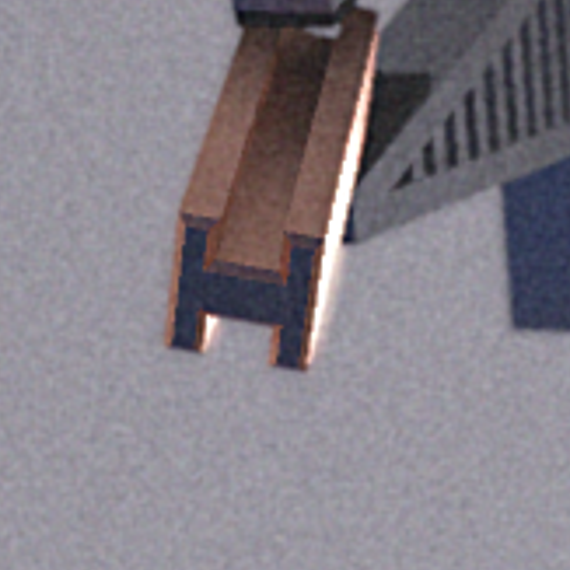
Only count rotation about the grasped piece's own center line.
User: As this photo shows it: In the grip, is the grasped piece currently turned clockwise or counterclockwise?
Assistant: clockwise
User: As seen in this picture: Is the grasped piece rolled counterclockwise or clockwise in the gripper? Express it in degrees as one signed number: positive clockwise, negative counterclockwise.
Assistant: 13
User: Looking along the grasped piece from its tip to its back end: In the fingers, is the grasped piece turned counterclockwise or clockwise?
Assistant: clockwise
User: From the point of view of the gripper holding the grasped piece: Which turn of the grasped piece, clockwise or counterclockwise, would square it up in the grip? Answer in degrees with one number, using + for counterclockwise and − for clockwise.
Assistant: -13
